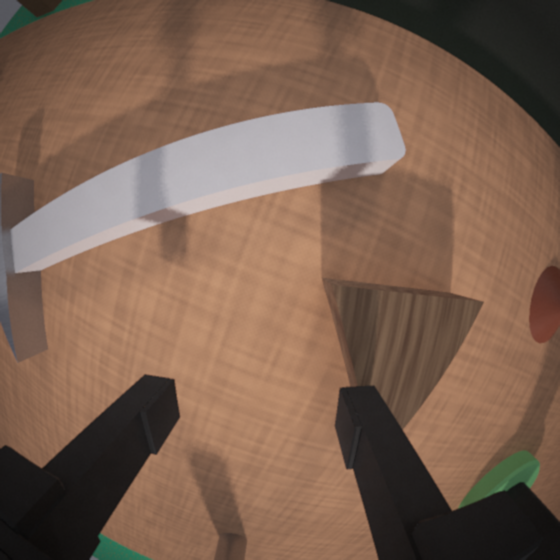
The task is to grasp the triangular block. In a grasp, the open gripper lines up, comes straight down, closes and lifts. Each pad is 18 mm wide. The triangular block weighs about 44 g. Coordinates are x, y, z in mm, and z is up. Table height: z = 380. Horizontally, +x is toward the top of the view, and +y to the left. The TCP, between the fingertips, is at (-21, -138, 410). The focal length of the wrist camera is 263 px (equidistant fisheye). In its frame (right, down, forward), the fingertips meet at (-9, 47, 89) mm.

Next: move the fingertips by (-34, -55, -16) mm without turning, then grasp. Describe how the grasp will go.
It's held firmly, and lifts cleanly.
